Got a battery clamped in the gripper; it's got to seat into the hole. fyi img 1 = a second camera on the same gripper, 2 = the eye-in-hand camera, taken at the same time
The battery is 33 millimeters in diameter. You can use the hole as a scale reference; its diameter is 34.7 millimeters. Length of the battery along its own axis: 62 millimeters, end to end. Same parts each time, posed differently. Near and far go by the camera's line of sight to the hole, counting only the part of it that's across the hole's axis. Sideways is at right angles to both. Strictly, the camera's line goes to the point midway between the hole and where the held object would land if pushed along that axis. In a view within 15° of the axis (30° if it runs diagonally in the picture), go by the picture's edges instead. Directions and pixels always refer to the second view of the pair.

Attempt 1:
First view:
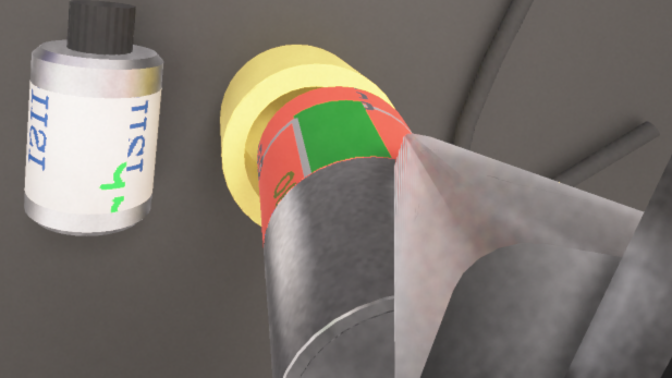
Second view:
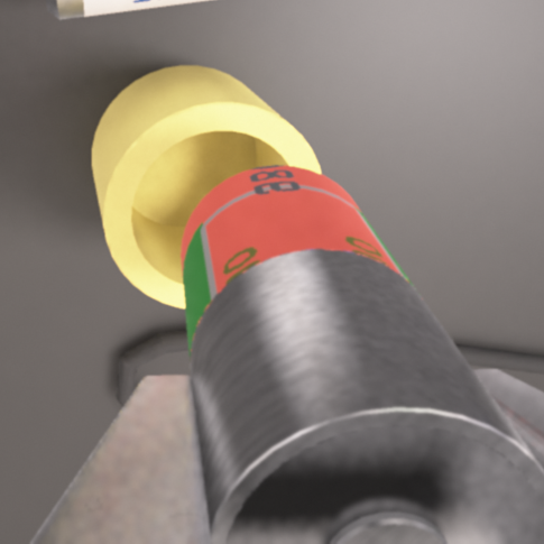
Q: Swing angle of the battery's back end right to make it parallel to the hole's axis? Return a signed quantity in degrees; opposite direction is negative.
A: 8.7

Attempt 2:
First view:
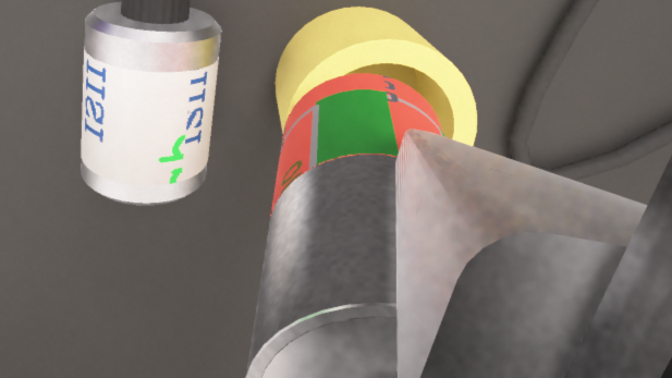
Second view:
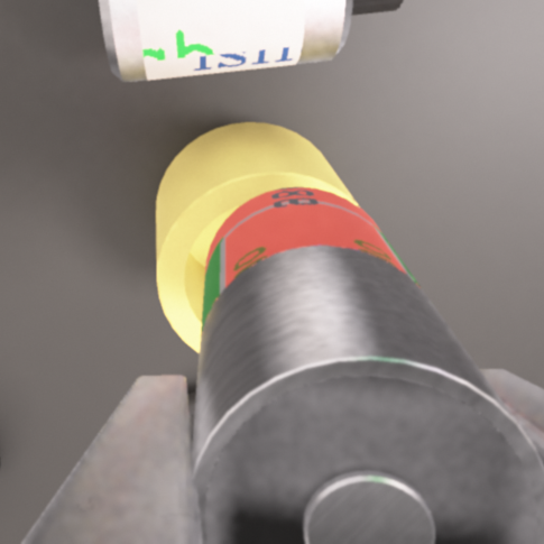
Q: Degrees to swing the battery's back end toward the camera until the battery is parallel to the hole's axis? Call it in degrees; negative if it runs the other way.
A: -9.2
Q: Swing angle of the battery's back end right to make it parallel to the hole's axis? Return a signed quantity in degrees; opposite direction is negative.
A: 2.9

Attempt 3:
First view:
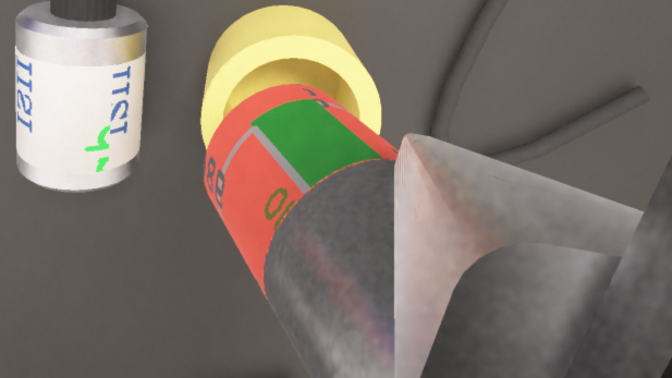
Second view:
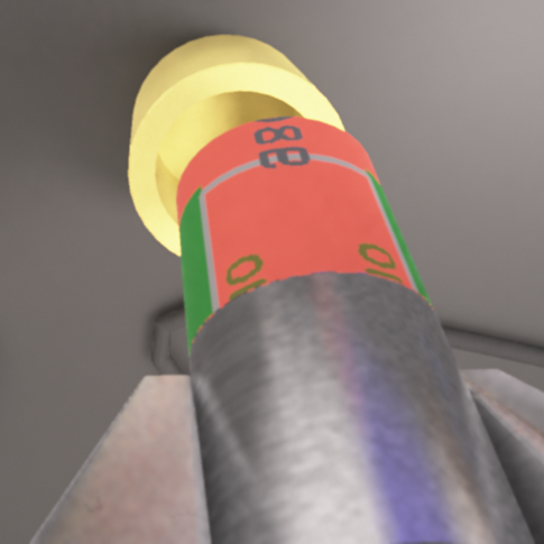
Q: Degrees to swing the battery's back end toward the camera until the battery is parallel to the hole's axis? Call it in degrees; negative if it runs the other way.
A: 19.6

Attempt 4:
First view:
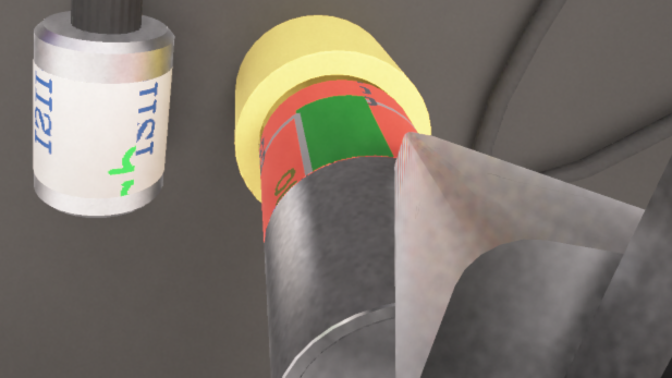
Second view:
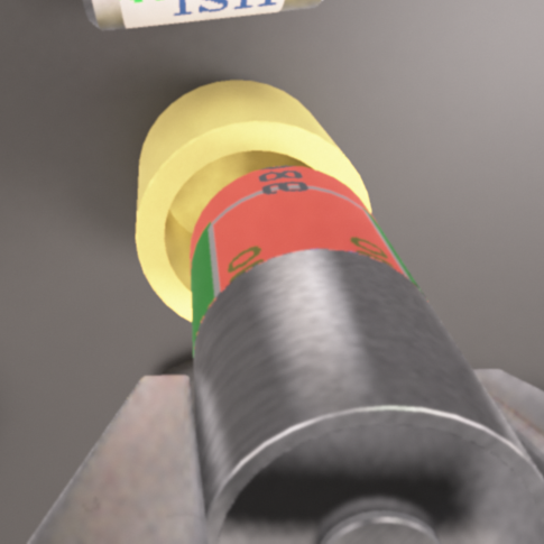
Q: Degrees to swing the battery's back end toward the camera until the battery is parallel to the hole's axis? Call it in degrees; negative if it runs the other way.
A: -0.9
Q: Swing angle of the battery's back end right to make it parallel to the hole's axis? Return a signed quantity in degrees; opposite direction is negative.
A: 1.9

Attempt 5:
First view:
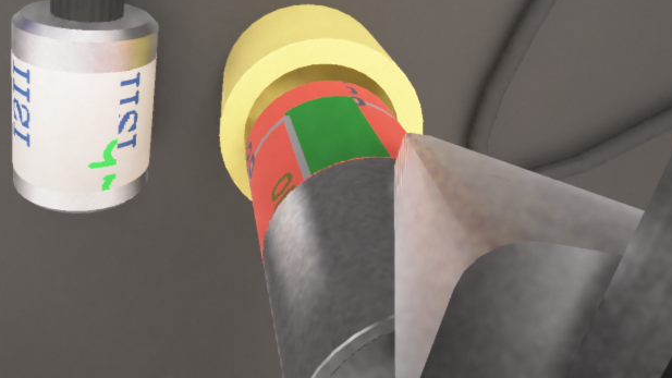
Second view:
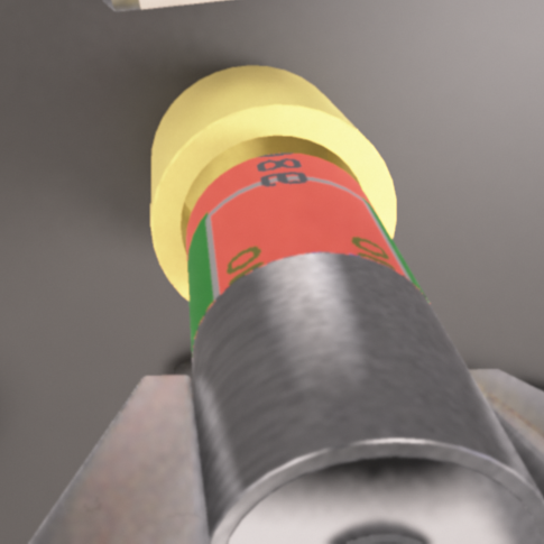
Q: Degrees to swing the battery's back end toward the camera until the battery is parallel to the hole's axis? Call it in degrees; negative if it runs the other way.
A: 3.8
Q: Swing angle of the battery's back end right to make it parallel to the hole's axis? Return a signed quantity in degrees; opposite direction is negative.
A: 2.8
